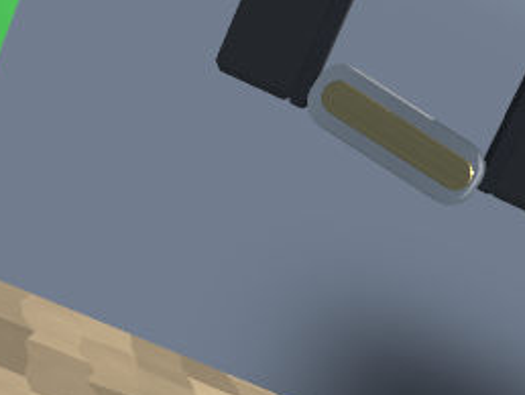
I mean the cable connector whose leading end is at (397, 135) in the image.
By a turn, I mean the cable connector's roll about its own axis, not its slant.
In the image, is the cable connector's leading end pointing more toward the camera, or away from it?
toward
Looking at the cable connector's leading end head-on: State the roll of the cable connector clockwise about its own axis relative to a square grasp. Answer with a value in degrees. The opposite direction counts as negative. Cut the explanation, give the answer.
+8
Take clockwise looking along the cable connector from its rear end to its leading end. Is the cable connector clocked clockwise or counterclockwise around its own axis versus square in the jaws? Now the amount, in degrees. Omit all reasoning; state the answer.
8° counterclockwise
